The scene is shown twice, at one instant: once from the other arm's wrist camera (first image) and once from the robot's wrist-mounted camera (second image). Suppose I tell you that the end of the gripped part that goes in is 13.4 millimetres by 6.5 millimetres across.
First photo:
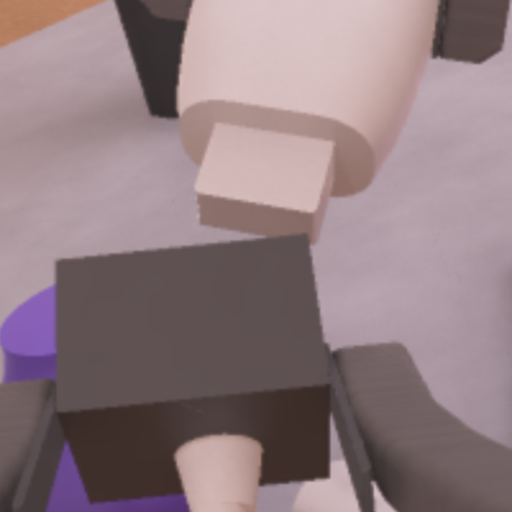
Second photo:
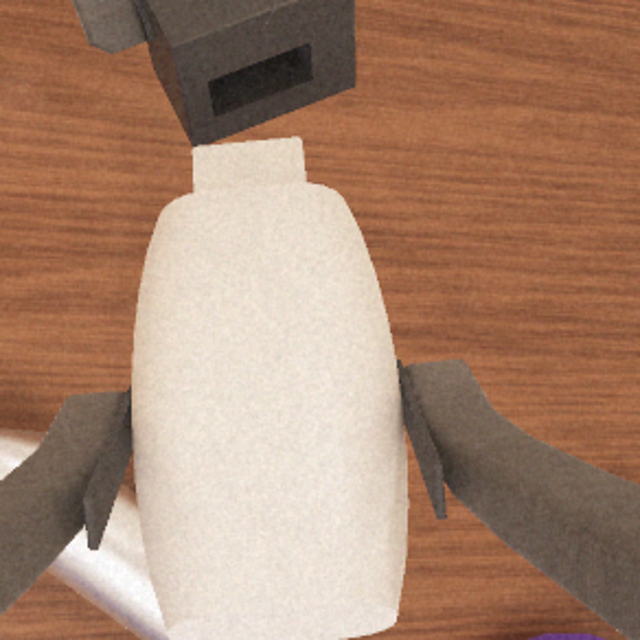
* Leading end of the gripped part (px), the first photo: (255, 219)
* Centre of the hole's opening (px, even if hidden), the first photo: (205, 306)
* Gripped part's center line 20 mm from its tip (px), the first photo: (296, 79)
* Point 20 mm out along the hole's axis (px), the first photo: (191, 150)
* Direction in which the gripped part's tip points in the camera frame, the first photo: [-0.26, 0.77, -0.58]
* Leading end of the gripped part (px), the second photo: (248, 156)
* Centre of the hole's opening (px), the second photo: (261, 80)
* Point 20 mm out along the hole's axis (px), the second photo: (327, 195)
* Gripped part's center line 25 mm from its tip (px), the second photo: (262, 338)
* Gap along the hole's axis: 10 mm
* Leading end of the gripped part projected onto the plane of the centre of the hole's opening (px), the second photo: (218, 98)
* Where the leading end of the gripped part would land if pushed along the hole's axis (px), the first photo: (265, 301)

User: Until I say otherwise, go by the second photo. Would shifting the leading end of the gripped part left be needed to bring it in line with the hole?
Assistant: No

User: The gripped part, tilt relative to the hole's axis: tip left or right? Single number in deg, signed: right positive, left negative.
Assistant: 19

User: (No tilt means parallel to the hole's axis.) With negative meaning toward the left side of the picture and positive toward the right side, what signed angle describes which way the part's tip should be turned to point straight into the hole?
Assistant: -19°

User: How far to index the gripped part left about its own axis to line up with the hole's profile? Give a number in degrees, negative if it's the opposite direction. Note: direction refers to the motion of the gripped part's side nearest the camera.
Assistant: 0

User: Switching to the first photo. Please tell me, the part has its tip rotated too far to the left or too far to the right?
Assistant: Too far to the left.

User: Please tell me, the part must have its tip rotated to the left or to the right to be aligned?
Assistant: To the right.
